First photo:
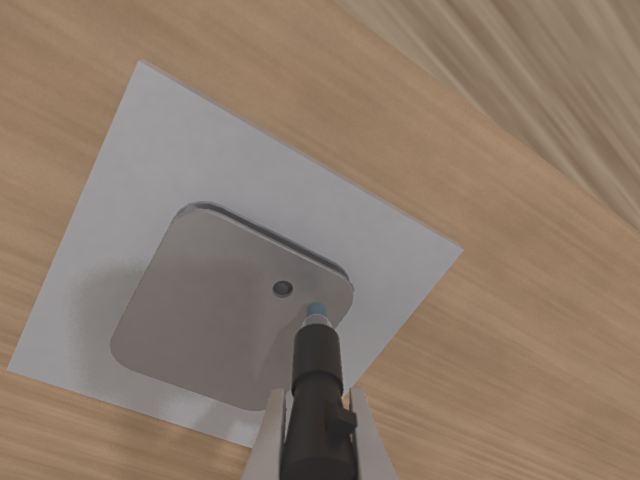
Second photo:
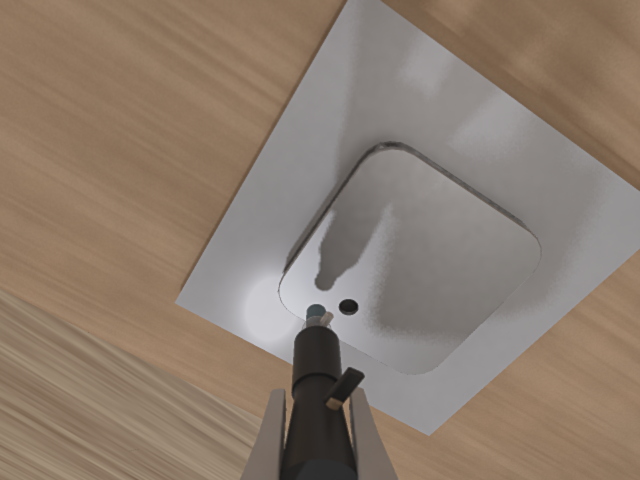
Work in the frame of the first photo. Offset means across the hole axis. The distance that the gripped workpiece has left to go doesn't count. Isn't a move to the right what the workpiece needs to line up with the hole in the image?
No
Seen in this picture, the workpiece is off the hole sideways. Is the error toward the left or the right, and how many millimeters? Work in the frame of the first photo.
Toward the right, 10.1 mm
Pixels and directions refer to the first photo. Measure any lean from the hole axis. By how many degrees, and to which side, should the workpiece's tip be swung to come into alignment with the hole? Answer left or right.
5 degrees, left
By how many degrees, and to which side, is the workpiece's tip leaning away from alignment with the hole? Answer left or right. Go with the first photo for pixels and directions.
5 degrees, right
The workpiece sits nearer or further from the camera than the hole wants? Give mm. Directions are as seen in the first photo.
Further, 4.0 mm.
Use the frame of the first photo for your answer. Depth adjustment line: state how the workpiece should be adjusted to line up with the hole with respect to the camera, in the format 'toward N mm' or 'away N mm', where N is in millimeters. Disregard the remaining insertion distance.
toward 4.0 mm
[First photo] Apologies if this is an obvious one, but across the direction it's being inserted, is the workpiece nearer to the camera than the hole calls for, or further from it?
further
